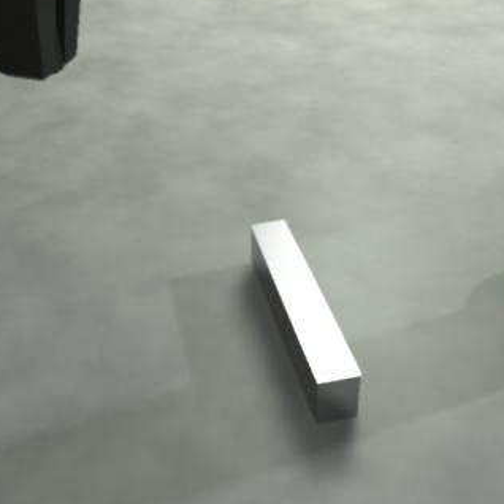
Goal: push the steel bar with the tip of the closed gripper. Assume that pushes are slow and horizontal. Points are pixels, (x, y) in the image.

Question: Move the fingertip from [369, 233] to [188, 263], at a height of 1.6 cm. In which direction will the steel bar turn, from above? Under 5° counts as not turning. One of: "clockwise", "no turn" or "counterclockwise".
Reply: counterclockwise
